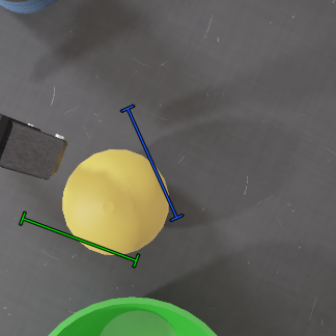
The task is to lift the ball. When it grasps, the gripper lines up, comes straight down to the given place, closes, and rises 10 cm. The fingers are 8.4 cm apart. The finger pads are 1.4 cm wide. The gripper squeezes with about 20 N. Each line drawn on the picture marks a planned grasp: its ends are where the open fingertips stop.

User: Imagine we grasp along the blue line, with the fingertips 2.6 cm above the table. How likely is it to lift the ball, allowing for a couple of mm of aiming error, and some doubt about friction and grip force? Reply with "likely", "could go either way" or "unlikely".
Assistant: unlikely
